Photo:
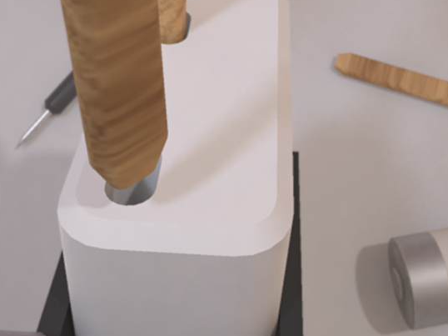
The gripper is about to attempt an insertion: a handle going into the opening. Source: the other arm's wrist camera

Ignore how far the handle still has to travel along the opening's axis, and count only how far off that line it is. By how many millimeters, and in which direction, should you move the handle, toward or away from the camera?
7 mm away from the camera
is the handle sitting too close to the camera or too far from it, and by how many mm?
too close to the camera, 7 mm
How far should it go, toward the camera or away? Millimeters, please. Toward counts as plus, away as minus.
-7 mm
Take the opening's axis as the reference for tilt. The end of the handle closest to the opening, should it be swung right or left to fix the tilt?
It should be swung left.
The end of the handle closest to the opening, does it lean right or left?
It leans right.
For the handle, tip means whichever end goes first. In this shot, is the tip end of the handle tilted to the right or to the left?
It's tilted to the right.
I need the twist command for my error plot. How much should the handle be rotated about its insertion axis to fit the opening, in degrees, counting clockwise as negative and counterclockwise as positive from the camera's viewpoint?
43.7°
